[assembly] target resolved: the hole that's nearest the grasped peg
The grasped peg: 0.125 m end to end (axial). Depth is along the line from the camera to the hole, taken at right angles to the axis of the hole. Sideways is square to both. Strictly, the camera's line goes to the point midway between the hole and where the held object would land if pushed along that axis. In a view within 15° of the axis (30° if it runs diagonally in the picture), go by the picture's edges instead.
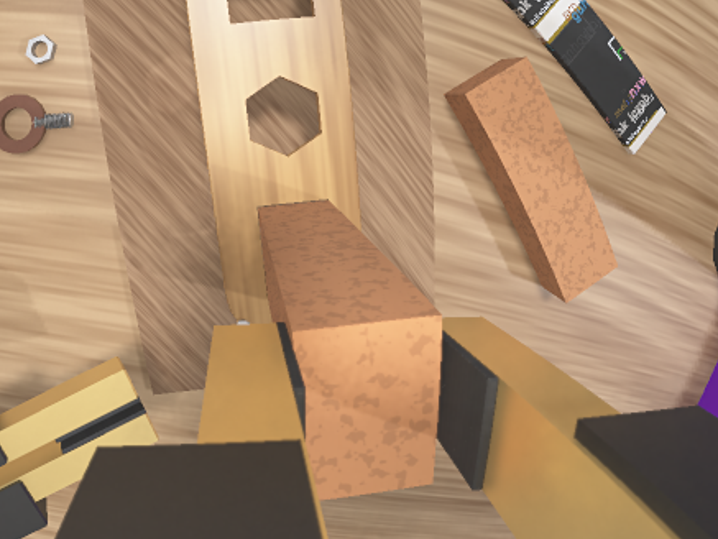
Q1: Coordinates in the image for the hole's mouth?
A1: [297, 250]
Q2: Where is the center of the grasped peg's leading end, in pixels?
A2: [298, 252]
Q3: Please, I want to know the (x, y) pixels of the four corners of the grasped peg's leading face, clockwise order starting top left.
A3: [257, 207], [328, 200], [335, 294], [268, 302]
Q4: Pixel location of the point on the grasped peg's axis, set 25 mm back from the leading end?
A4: [306, 269]
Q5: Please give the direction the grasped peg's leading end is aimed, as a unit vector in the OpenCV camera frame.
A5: [-0.04, -0.44, 0.90]
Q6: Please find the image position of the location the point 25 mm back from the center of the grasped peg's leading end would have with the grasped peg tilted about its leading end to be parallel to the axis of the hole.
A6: [306, 269]
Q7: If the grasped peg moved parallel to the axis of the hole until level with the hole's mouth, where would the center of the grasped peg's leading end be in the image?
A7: [297, 250]
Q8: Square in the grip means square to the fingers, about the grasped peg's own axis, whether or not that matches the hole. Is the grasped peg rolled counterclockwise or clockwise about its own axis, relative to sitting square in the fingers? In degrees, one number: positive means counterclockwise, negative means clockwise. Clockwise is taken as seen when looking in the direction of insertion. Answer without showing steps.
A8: 5
